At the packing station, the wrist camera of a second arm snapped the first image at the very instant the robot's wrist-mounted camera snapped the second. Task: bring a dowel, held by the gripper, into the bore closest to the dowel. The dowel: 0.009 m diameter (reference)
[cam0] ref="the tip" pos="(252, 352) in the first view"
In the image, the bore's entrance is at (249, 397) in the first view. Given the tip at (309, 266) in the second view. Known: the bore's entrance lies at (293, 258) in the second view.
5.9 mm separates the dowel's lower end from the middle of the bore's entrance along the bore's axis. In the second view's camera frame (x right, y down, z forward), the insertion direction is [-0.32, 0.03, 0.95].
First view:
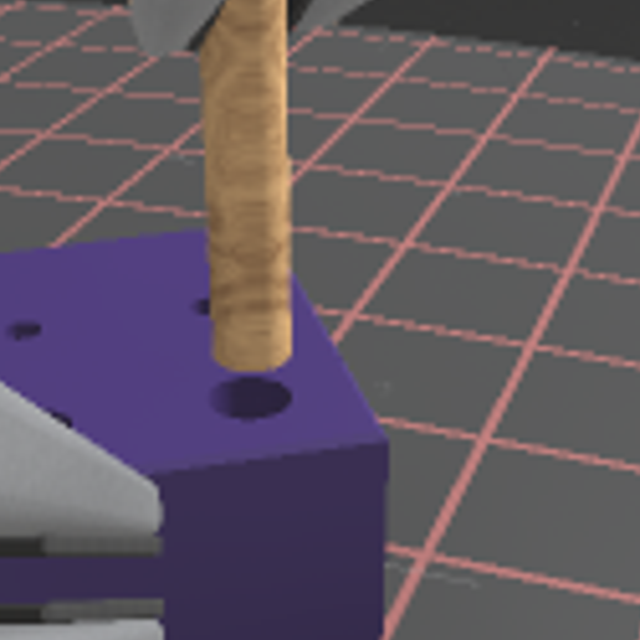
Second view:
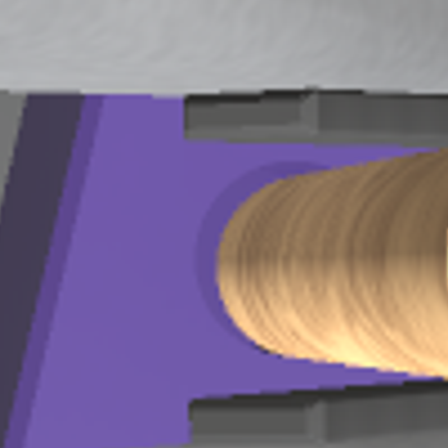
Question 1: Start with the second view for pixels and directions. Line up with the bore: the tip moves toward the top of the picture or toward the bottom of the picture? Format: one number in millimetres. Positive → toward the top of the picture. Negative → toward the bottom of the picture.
0
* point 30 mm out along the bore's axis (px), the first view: (244, 154)
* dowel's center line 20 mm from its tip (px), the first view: (247, 190)
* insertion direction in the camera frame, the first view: [0.00, 0.82, 0.57]
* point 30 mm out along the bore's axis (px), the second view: (398, 259)
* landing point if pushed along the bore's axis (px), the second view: (291, 266)
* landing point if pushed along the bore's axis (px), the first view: (253, 397)
